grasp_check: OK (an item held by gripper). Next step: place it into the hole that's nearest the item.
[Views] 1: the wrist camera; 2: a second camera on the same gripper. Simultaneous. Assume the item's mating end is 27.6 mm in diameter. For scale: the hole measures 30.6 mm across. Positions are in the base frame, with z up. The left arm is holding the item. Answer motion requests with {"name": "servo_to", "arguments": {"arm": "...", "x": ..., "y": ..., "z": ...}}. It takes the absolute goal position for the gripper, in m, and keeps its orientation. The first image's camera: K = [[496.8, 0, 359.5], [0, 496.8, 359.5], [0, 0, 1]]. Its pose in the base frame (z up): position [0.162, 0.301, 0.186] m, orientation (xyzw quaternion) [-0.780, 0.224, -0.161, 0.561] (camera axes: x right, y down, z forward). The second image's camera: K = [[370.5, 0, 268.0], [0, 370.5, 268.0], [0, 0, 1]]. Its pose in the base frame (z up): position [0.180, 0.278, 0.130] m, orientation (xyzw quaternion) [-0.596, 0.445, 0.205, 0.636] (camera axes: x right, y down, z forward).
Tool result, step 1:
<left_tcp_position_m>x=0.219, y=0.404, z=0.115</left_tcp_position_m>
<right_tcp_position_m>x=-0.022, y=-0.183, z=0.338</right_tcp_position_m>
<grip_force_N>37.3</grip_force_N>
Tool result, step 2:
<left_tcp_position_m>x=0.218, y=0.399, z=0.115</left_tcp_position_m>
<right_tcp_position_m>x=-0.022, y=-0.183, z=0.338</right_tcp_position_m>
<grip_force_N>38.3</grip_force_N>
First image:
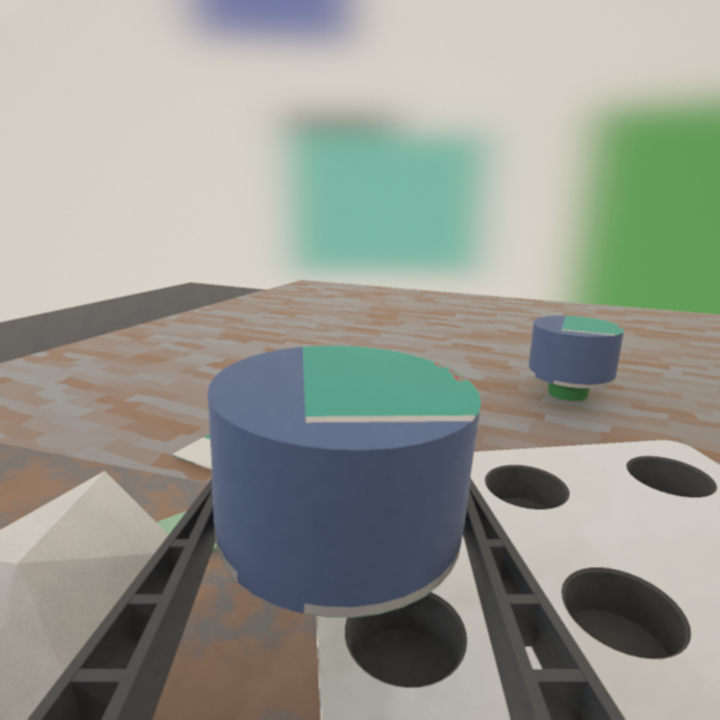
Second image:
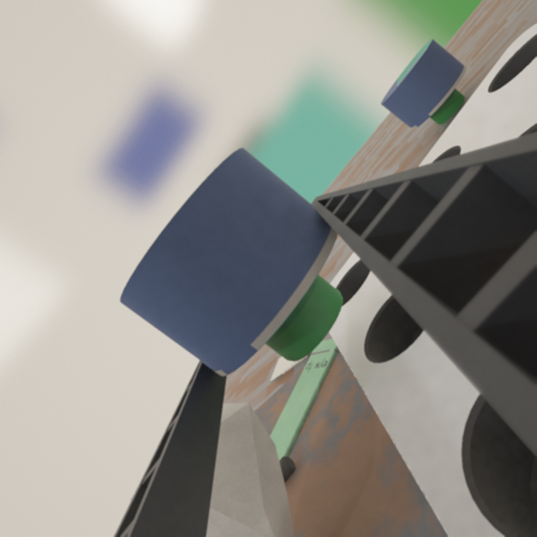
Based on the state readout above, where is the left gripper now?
x=0.218, y=0.399, z=0.115
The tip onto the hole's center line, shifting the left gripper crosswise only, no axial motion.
{"name": "servo_to", "arguments": {"arm": "left", "x": 0.234, "y": 0.391, "z": 0.115}}
